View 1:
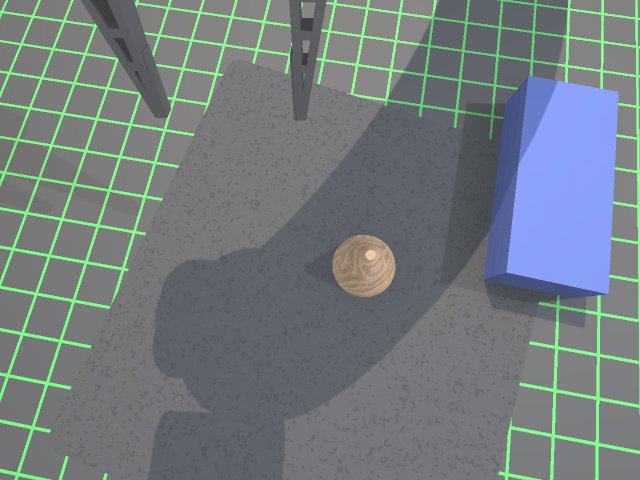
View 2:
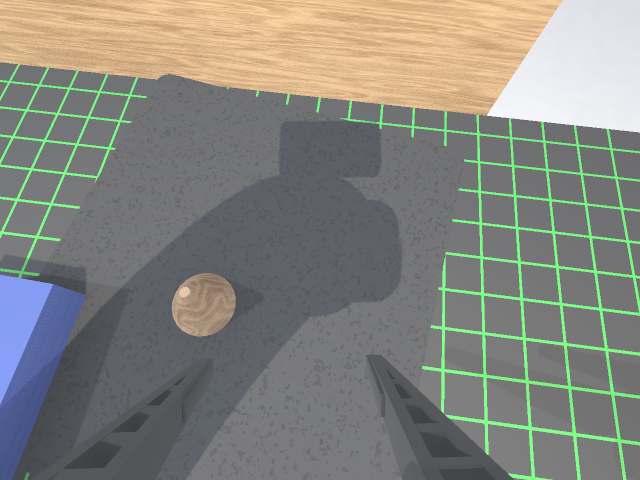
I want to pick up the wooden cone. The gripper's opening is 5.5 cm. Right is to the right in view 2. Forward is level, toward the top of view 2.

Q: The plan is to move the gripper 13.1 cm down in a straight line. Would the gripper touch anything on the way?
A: Yes.
